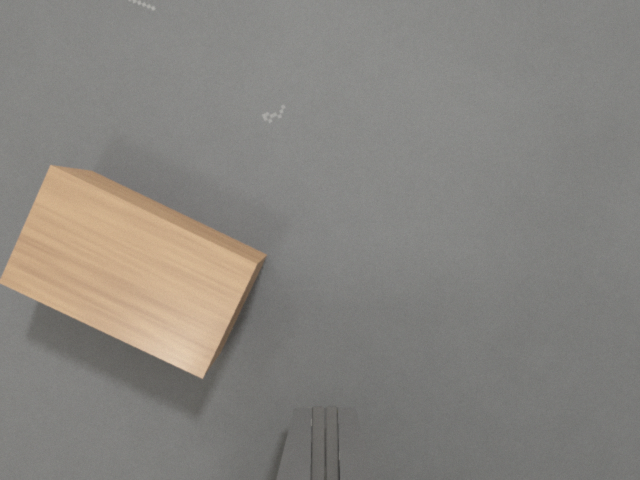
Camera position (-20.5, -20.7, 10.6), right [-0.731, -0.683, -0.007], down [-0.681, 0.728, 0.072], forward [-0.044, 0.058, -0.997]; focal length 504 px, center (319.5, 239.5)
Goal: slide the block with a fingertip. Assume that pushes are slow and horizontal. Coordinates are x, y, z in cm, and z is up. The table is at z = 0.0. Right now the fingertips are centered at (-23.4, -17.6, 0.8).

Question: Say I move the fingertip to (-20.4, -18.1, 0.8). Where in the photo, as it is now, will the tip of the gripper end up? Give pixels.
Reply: (230, 296)

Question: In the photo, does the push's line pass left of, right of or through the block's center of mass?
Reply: Right of it

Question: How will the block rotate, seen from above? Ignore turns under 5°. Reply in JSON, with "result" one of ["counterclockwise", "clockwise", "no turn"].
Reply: {"result": "counterclockwise"}
